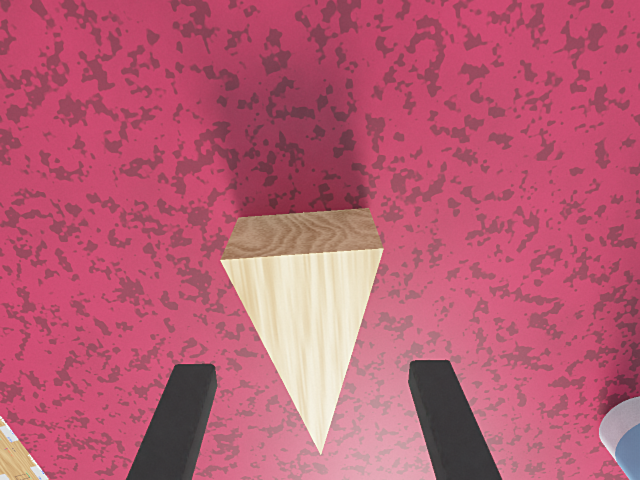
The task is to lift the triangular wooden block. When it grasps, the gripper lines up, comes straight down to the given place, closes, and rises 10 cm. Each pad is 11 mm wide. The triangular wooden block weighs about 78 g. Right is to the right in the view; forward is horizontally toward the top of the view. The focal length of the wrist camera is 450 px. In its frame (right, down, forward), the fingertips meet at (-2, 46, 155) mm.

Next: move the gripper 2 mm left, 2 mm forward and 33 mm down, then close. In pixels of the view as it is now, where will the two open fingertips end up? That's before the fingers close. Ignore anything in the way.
(227, 318) and (388, 316)

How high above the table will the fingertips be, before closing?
34 mm

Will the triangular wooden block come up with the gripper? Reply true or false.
true
